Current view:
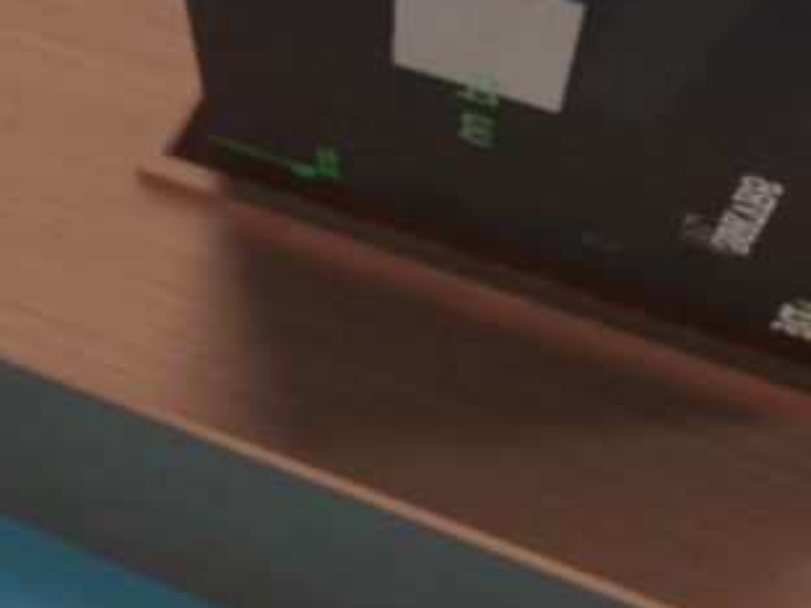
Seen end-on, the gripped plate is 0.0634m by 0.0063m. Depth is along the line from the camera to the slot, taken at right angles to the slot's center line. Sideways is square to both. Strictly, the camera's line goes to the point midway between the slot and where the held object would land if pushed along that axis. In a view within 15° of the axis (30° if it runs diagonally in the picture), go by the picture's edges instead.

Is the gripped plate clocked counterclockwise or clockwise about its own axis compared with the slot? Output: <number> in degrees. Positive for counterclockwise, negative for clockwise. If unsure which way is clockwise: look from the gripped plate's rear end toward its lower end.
1

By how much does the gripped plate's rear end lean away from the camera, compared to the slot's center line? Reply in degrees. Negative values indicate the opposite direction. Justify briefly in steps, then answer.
Lower end at [594, 228]
10 mm back along its center line: [610, 180]
If it were straight, that would be at [616, 159]
The difference has a component of 20.8 px toward the camera
At about 11.93 px/mm, that's 20.8 / 11.93 = 1.7 mm
Its rear end leans asin(1.7 / 10) = 10° that way, so its lower end points away from the camera
=> -10
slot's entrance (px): [558, 231]
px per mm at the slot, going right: 12.9
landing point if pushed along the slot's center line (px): [591, 237]
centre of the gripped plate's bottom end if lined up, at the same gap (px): [560, 221]
